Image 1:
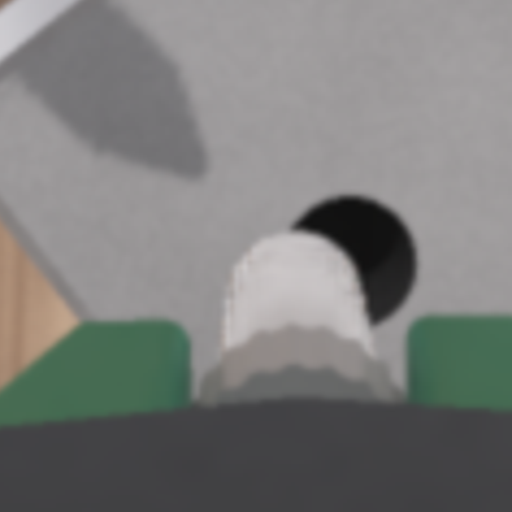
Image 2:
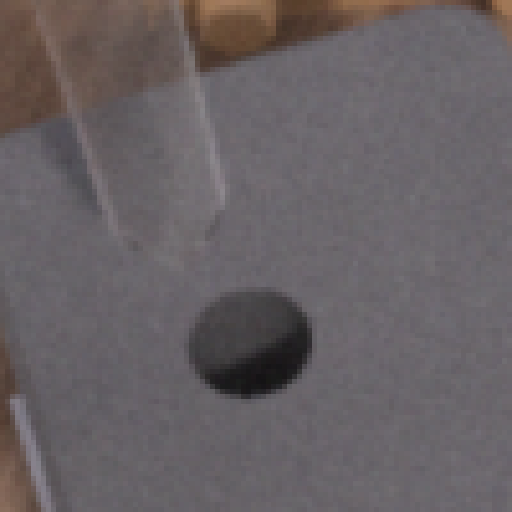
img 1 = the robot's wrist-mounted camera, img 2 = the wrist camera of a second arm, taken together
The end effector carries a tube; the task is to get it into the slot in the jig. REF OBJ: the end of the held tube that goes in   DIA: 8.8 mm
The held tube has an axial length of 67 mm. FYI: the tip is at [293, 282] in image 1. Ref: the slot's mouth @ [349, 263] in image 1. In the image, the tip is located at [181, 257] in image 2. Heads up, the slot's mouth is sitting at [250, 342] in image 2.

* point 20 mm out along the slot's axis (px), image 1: [355, 299]
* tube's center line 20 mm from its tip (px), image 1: [295, 326]
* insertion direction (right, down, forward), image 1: [0.02, -0.05, 1.00]
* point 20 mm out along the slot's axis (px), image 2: [216, 210]
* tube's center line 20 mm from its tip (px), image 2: [138, 110]
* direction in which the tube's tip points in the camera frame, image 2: [0.02, 0.45, 0.89]
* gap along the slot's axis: 0.0112 m
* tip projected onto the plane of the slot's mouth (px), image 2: [202, 329]
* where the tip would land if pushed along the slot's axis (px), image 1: [293, 262]
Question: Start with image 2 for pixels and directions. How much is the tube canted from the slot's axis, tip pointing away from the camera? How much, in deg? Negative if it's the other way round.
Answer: +0.5
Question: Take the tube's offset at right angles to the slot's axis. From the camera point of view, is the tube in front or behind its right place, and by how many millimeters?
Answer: Behind, 2.3 mm
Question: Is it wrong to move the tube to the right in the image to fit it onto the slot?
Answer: No
